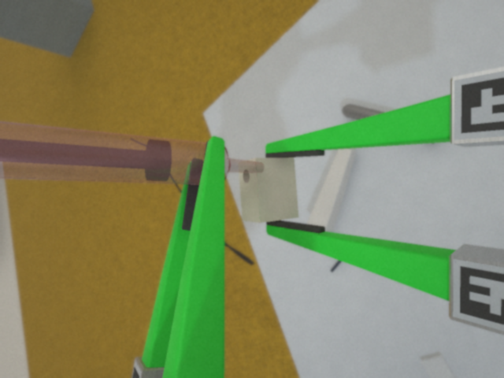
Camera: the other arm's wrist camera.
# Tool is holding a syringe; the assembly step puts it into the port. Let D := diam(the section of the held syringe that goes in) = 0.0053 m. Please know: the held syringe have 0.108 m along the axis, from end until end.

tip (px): x=261, y=167
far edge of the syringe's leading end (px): x=258, y=167
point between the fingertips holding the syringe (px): x=205, y=151
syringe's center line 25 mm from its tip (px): x=201, y=163
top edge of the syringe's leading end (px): x=261, y=162
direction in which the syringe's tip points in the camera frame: [0.88, 0.04, 0.48]
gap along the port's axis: 0.3 mm
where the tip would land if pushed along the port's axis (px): x=262, y=167
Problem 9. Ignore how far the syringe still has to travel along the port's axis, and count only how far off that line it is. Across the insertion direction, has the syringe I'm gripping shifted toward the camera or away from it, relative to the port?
It has shifted toward the camera.
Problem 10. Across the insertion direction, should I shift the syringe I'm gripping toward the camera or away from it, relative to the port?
I should shift it away from the camera.
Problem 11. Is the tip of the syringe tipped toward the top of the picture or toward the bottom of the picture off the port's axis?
down
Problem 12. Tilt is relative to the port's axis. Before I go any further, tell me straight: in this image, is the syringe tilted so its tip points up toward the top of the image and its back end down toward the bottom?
No
